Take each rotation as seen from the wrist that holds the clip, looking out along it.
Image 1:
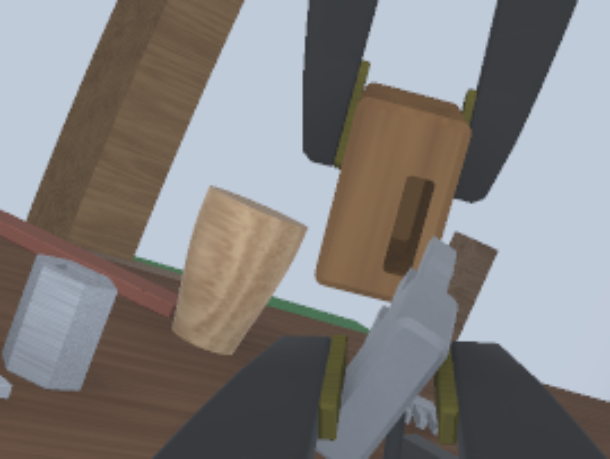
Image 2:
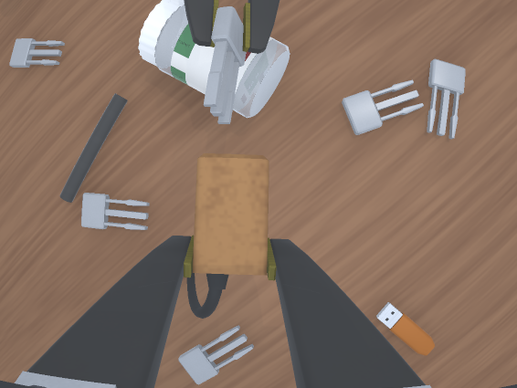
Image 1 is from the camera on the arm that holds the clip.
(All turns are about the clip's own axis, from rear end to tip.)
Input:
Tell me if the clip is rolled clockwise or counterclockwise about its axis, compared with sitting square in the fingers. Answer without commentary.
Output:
Clockwise
